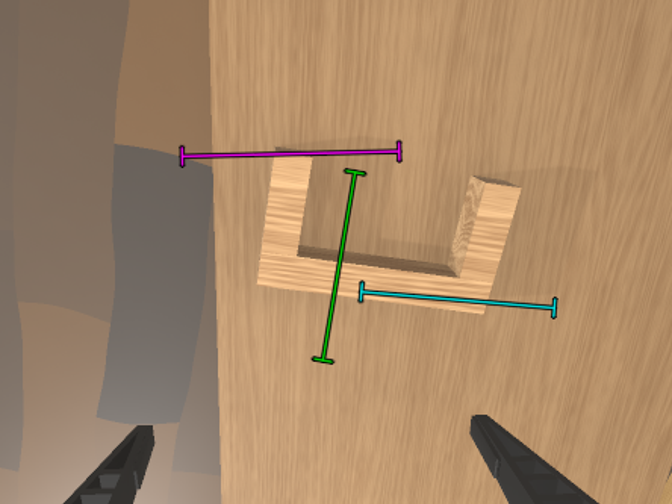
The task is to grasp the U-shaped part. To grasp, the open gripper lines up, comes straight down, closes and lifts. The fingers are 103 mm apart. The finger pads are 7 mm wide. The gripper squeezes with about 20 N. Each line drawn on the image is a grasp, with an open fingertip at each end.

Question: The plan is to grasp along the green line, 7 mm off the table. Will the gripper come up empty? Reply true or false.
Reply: false
